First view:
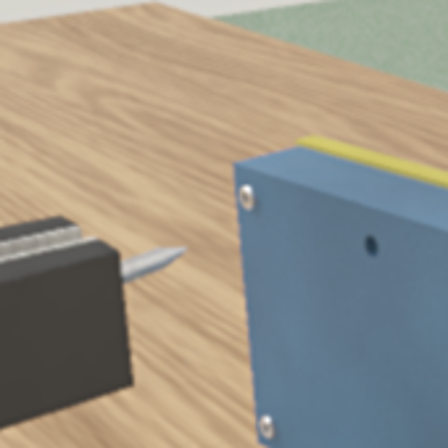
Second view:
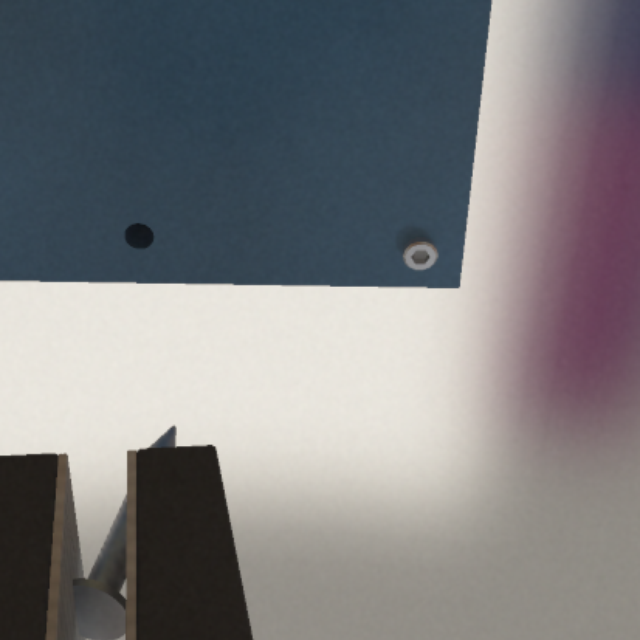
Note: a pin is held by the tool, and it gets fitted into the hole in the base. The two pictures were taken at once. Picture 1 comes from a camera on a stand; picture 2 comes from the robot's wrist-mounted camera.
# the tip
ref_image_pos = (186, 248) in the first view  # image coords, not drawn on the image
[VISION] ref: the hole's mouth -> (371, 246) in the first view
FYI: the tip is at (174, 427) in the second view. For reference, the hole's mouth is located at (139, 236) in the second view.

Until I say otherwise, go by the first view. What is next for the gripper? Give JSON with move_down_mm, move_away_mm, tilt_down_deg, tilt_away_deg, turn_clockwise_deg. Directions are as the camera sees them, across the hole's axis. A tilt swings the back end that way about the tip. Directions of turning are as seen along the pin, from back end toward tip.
{"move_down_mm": 8.6, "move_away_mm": -4.4, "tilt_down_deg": -4, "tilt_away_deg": 10, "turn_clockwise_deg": 0}
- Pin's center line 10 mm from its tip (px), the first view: (136, 267)
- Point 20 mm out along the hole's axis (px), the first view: (272, 278)
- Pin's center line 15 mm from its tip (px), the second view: (134, 515)
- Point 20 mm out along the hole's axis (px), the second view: (118, 325)
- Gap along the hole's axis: 30.7 mm
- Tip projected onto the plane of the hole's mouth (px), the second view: (197, 278)
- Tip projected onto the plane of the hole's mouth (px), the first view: (343, 202)
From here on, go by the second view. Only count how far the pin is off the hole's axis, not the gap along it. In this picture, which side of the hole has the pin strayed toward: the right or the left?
It has strayed toward the right.
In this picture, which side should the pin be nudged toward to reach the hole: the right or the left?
It should be nudged toward the left.
